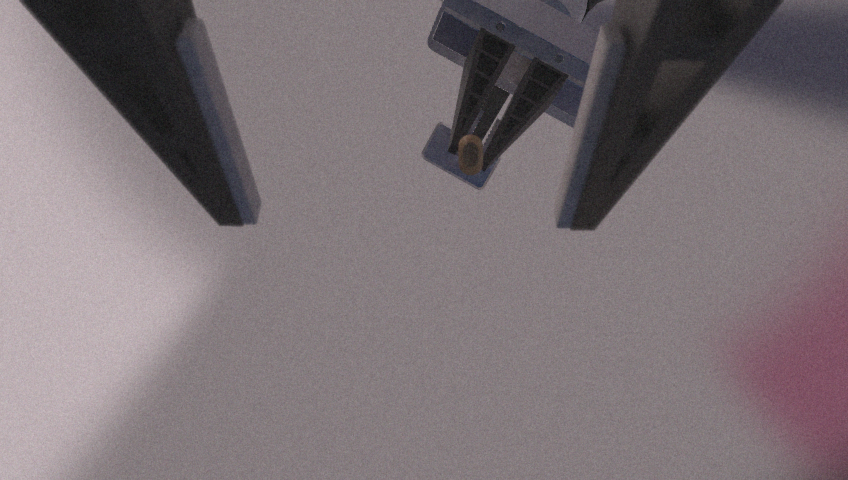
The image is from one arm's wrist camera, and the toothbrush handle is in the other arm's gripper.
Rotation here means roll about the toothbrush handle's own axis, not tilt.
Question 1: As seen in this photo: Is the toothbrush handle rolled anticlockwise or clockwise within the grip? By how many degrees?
29.7° anticlockwise
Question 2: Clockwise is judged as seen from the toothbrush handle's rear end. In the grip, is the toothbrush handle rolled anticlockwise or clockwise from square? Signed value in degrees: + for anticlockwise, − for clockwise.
-29.7
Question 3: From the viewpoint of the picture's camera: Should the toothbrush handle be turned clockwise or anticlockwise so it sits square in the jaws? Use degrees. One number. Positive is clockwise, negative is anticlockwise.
29.7
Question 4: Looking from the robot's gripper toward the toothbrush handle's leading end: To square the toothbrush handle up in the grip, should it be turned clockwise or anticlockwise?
Anticlockwise
